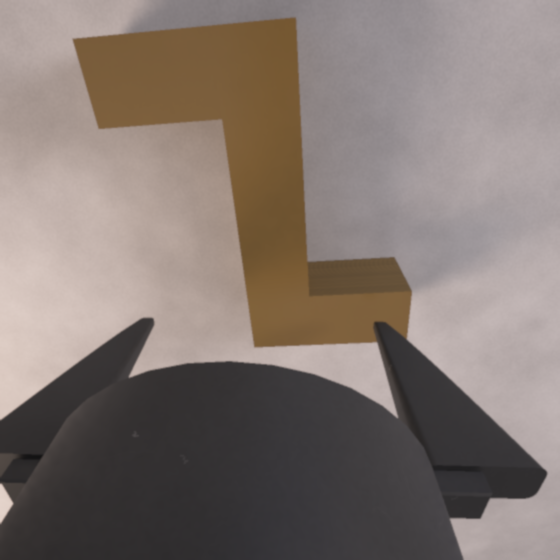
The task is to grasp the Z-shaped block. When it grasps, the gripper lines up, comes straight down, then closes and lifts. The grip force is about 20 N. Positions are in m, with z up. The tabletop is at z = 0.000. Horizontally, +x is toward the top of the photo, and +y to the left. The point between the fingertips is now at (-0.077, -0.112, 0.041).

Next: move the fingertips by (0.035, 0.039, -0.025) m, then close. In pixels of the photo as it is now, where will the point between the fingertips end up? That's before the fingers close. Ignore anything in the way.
(165, 211)

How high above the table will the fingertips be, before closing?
0.016 m

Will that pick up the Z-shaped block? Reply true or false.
false

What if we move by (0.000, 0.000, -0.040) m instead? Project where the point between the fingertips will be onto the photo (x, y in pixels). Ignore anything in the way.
(268, 272)

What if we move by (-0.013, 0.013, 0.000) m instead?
(230, 350)
